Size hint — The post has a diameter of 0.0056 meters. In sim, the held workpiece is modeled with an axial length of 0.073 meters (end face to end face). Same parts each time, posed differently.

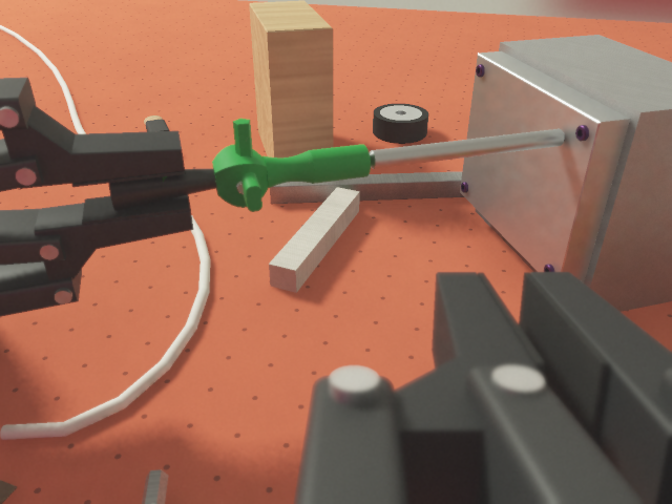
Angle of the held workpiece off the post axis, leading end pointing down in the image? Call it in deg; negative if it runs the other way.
0.0

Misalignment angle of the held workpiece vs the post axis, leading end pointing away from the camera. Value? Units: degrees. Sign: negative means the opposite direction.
0.0

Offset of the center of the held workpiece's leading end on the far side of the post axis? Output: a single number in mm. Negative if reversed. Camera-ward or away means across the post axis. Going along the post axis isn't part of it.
0.0

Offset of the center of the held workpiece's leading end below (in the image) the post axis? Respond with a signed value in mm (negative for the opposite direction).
0.0
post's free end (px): (369, 160)
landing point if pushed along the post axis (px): (369, 160)

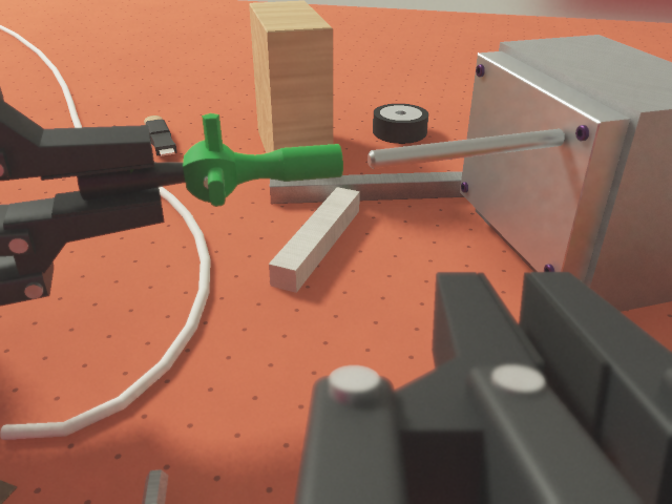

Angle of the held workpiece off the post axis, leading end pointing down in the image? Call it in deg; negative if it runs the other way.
2.3

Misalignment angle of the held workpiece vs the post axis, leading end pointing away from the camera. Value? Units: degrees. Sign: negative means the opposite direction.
-5.1

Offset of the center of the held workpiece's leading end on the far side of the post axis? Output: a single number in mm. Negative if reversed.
-1.1

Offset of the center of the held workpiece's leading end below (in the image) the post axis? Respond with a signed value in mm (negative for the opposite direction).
-0.9
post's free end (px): (369, 160)
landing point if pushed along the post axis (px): (369, 157)

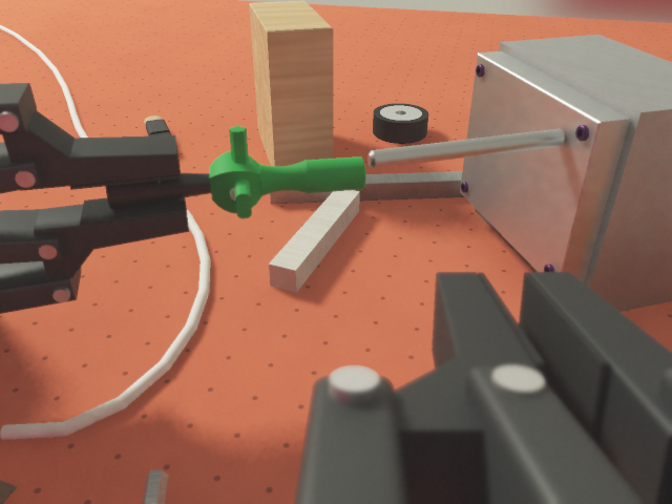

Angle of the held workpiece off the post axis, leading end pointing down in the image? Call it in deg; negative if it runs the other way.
3.0

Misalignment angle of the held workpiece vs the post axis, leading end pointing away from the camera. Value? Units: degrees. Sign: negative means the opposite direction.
-4.7

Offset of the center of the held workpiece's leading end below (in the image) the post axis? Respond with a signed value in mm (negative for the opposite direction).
3.6
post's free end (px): (369, 160)
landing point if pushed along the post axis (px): (370, 172)

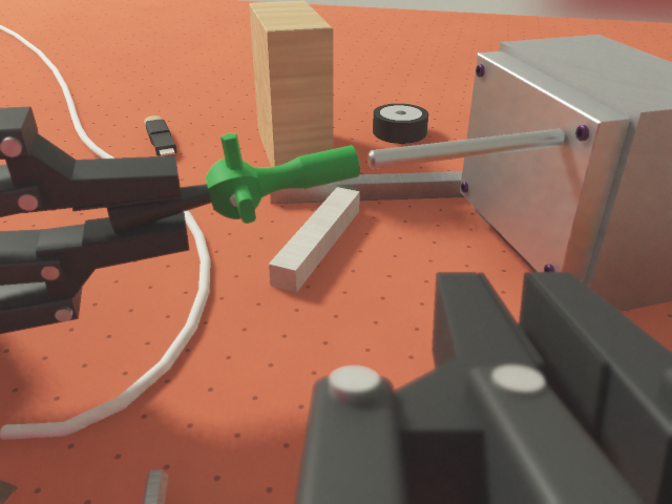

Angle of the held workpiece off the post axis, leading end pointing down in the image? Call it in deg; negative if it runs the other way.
-5.4

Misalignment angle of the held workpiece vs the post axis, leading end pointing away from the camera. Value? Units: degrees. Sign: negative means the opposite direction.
-1.6

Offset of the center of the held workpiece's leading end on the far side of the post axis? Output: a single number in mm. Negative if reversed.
3.7

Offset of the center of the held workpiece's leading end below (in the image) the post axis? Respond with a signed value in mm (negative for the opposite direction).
-0.2
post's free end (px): (369, 160)
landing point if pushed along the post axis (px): (365, 159)

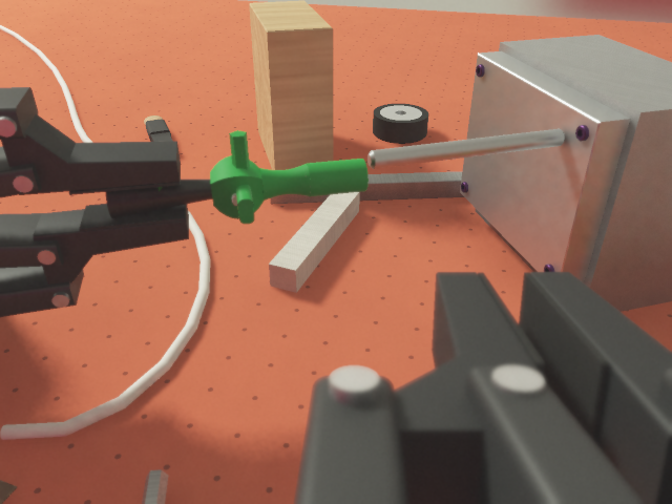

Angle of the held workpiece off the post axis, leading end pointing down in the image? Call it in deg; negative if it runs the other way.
1.6

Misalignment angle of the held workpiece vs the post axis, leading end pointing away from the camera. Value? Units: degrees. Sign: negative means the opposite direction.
-4.0

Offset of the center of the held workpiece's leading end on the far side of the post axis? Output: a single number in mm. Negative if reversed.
-1.8

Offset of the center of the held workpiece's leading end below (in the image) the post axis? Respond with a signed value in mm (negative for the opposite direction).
4.2
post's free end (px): (369, 160)
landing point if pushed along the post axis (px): (372, 173)

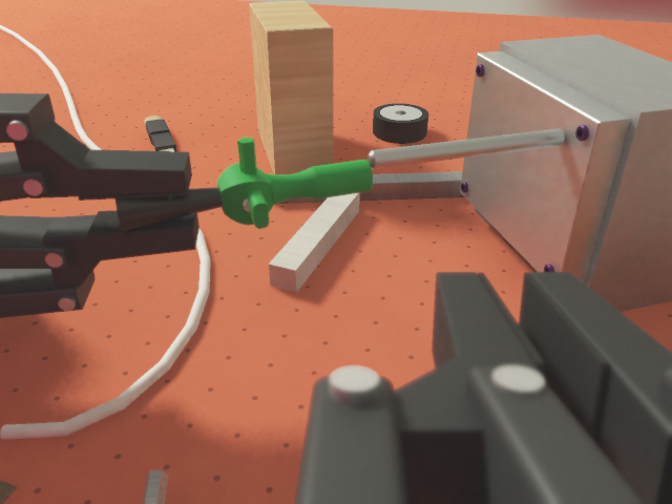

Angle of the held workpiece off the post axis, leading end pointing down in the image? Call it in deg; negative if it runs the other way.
-1.2

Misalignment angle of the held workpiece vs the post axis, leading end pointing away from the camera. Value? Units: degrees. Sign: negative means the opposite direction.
1.9

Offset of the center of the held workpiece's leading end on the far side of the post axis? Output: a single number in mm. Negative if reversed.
2.3

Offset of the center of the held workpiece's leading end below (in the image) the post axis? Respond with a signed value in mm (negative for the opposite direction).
4.5
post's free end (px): (369, 160)
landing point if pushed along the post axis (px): (368, 175)

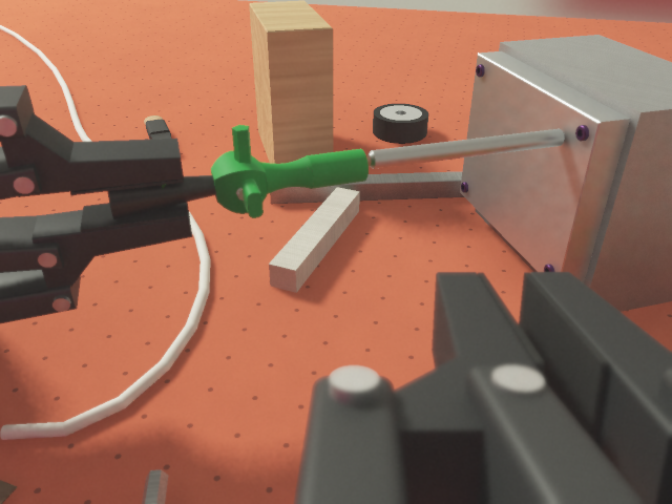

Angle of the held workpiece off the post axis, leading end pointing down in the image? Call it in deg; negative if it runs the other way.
-0.8

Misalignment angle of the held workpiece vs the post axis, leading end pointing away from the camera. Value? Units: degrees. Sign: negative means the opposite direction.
2.1

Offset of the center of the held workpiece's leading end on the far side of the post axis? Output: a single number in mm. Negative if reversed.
1.0

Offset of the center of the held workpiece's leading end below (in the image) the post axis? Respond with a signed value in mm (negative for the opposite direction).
1.2
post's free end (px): (369, 160)
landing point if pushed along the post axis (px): (368, 164)

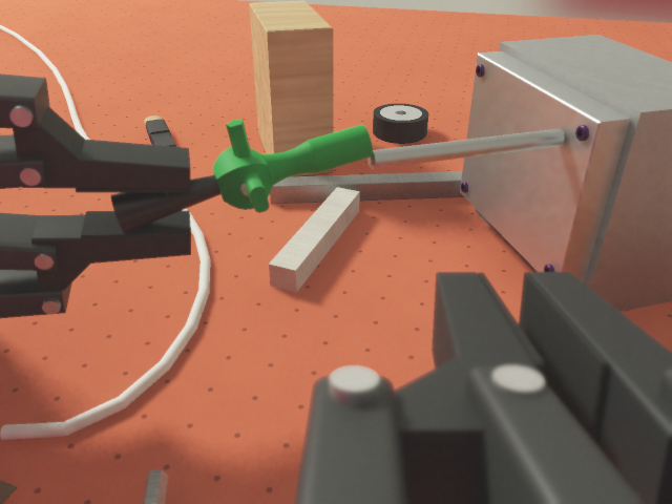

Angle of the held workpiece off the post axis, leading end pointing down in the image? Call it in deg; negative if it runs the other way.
-9.6

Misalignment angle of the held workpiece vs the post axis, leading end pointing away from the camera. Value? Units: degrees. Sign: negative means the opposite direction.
-1.0

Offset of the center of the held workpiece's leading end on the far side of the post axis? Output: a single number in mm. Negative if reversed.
-3.6

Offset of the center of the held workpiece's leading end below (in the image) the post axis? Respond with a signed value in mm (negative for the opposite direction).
-5.8
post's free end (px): (369, 160)
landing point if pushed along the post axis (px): (370, 140)
